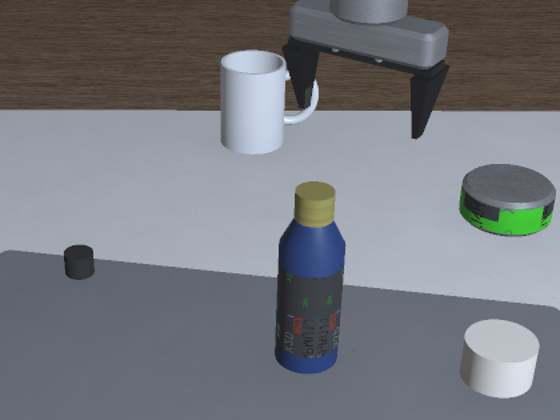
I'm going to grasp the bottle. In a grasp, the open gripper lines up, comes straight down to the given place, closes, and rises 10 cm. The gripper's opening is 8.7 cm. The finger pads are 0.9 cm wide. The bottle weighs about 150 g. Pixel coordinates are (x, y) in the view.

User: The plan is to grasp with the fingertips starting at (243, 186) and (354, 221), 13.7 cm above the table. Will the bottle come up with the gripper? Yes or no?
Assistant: No
